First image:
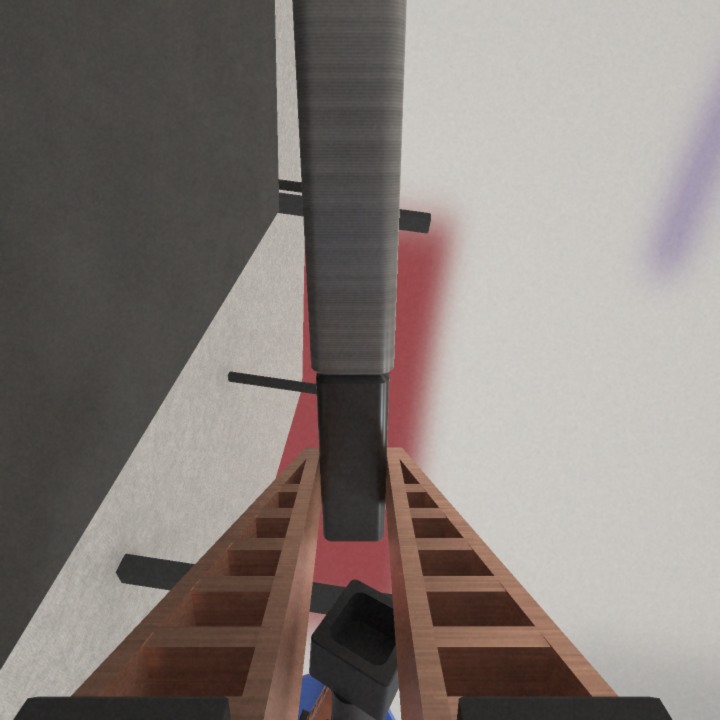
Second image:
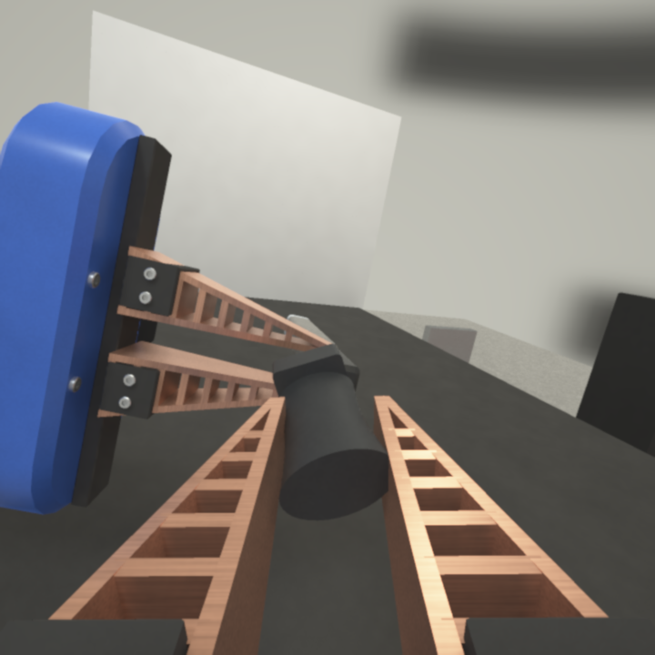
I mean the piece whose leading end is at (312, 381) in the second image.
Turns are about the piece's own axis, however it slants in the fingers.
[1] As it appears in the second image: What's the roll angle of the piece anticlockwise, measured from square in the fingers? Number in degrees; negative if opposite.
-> 14

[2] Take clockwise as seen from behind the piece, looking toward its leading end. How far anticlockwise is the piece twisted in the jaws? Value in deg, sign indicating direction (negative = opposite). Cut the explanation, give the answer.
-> 14

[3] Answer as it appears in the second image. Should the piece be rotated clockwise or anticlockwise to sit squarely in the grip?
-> Clockwise

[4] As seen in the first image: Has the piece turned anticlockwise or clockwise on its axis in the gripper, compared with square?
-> Clockwise
